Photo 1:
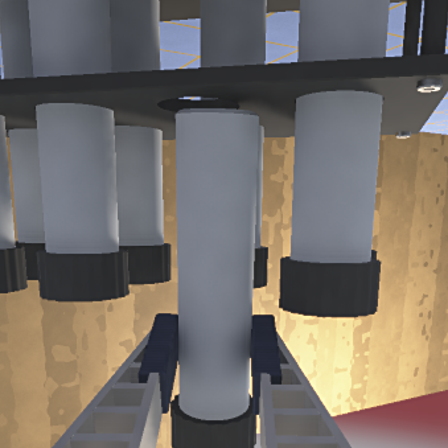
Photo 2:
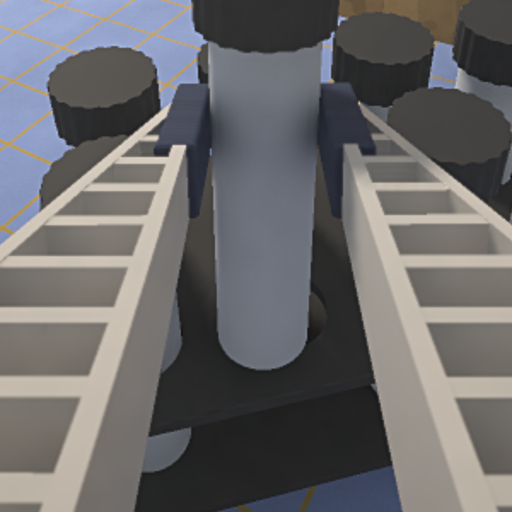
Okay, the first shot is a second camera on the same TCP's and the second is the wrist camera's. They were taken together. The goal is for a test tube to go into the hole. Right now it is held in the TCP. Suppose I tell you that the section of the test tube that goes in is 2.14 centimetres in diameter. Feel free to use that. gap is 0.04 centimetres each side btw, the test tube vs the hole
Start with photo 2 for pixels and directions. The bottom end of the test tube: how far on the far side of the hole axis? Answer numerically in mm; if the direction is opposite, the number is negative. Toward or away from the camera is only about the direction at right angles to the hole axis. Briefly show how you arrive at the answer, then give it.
Photo 2: tip at (262, 332), hole at (283, 308)
Photo 1: tip at (217, 111), hole at (198, 106)
Let g be the gap along the axis, d the offset away from photo 2's camera, and s the offset to the right in photo 2
s ≈ -5.2 mm
In photo 2 it looks -5.6 mm out along the axis: 0.58 g + 0.81 d + 0.02 s = -5.6
In photo 1 it looks 1.2 mm out along the axis: 0.98 g + 0.18 d + 0.01 s = 1.2
Solving: g = 2.9 mm, d = -8.9 mm
So: -8.9
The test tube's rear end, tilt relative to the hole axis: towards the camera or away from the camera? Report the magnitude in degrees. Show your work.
If it were straight, the test tube would be seen about 34° from end-on
It's seen about 39° from end-on
Its rear end leans 39 - 34 = 5° away from the camera, so its tip points towards the camera
So: away, 5°
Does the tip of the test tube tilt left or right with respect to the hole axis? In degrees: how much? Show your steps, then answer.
Tip at (262, 332)
50 mm back along its center line: (264, 163)
If it were straight, that would be at (261, 180)
The difference has a component of 2.2 px right
At about 4.92 px/mm, that's 2.2 / 4.92 = 0.4 mm
Its rear end leans asin(0.4 / 50) = 0° that way
So: 0°
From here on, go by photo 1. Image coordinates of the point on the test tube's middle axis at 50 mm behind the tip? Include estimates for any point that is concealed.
(215, 301)
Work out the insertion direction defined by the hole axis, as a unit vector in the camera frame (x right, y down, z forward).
[0.01, -0.97, -0.23]
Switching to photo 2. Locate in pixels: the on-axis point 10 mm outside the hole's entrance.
(284, 282)
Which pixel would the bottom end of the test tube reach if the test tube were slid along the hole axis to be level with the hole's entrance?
(262, 339)
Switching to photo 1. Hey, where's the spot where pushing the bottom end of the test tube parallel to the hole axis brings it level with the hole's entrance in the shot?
(217, 99)
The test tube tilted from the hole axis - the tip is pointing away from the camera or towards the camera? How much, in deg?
towards, 6°
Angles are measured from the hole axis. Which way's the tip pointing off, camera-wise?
Toward the camera.
